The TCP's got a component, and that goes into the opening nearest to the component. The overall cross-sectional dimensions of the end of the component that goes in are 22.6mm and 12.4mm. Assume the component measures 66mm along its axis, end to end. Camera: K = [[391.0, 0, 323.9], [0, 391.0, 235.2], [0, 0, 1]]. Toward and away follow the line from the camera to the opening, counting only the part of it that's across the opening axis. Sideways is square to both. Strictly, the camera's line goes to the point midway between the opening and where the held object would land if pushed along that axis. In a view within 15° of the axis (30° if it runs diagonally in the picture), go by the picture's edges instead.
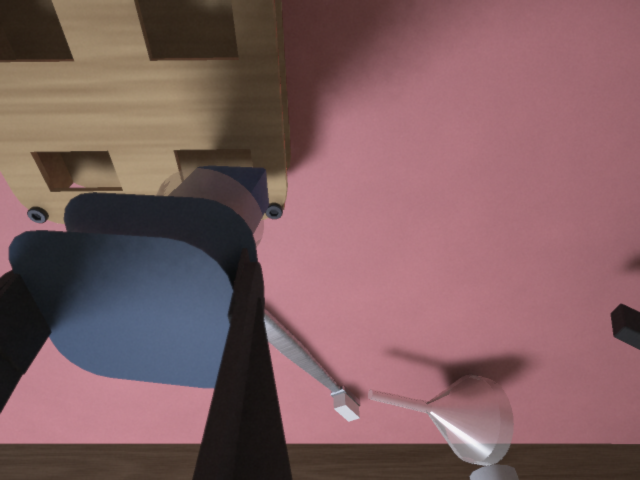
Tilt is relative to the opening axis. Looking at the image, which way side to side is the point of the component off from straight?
Right
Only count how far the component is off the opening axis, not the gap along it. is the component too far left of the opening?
no
